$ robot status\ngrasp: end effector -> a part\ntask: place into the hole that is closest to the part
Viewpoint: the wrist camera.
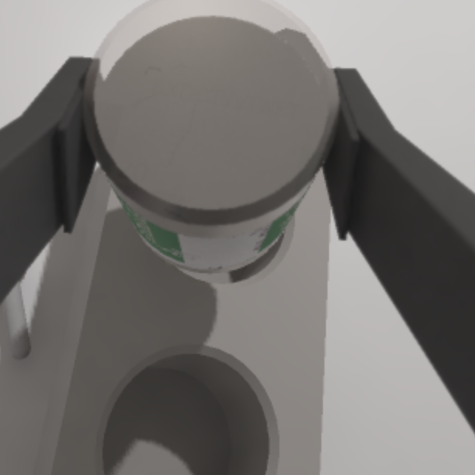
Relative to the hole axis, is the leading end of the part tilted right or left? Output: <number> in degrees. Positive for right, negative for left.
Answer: 16.6
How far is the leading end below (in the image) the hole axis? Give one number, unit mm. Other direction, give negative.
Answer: 5.2
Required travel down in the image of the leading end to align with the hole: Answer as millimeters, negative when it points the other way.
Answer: -5.2
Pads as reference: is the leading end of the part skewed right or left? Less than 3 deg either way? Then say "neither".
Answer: neither
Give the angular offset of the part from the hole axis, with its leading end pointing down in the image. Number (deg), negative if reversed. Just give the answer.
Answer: -7.9
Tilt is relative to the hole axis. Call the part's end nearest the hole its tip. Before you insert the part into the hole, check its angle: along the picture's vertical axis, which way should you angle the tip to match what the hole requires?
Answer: Down
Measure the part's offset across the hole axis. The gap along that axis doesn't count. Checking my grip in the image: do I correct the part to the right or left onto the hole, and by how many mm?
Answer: Right, 10.7 mm
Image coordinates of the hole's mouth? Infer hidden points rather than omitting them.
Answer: (220, 207)
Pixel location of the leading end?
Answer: (211, 190)
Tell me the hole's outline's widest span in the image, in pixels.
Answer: 147 px
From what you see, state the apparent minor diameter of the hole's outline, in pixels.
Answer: 134 px
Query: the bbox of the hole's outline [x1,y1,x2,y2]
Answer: [148, 140, 288, 281]
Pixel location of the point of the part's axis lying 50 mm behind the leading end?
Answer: (212, 128)
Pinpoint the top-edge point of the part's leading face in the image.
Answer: (214, 119)
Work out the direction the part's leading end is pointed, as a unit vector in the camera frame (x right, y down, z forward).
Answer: [-0.08, 0.36, 0.93]
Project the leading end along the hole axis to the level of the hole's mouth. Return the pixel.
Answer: (183, 221)
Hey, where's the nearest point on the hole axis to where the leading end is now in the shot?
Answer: (252, 175)
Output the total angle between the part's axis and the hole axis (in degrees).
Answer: 18.5 deg
